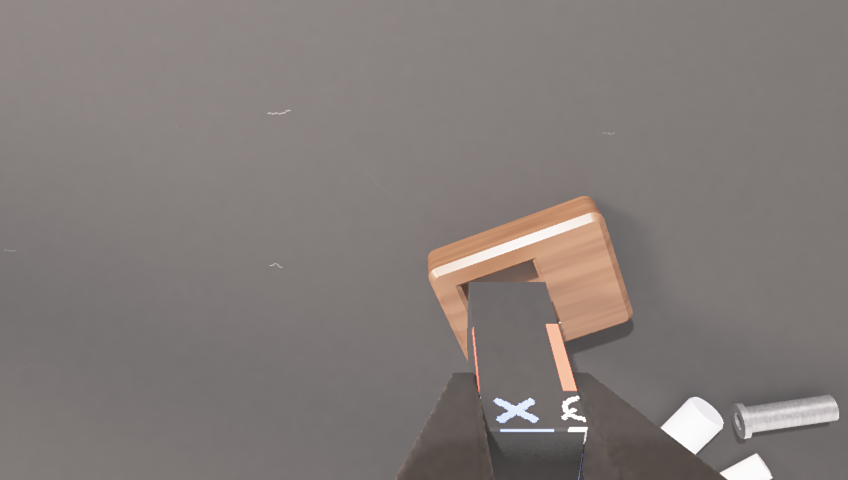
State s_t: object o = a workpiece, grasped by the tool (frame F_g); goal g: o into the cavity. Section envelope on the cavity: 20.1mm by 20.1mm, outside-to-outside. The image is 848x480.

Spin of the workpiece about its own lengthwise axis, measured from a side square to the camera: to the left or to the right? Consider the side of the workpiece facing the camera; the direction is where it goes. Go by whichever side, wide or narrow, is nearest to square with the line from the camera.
Right
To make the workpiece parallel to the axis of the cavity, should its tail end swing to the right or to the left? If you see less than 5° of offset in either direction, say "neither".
neither
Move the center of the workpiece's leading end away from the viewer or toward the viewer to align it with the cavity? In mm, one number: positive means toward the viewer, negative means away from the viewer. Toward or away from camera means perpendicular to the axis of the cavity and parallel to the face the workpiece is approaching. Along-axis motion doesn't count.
-5
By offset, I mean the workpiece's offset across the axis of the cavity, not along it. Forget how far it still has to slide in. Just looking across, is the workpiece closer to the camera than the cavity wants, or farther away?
closer
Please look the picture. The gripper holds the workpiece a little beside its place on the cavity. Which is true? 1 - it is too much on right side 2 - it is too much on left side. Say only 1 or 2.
2
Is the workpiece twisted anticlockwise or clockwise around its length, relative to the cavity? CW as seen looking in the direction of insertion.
Clockwise
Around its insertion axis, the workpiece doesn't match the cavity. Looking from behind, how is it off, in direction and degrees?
Clockwise by 22°
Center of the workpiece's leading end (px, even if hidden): (504, 312)
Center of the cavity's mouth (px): (508, 304)
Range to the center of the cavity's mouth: 18.5 cm
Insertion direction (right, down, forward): [-0.02, -0.48, 0.88]
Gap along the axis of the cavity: 10 mm
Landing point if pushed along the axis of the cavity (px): (499, 290)
